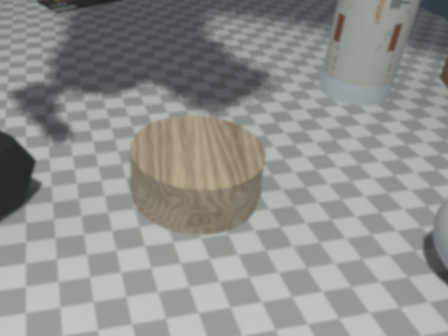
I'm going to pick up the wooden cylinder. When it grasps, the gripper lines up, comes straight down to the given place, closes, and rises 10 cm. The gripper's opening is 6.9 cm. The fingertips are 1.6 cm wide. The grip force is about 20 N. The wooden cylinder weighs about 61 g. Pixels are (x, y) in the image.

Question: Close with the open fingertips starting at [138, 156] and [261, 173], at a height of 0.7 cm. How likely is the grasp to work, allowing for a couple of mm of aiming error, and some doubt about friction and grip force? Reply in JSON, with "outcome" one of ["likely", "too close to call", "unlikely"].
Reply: {"outcome": "too close to call"}
